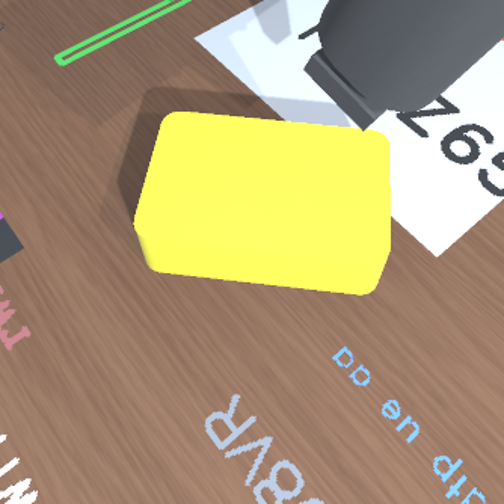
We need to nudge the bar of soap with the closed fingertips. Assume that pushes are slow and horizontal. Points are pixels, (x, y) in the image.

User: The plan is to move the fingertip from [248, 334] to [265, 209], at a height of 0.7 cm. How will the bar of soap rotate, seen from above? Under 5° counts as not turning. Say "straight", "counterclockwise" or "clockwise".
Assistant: straight
